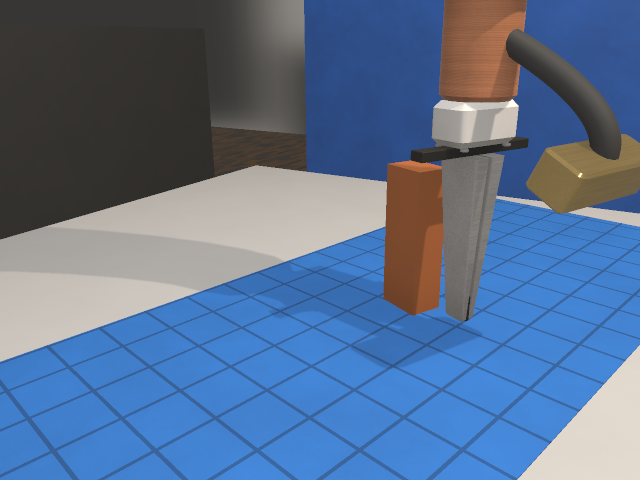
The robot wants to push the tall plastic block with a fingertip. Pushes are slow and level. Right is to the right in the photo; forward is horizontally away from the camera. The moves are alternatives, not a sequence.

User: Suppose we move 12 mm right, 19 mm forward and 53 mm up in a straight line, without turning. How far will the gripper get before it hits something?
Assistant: All the way

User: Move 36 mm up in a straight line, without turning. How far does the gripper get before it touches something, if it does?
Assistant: All the way
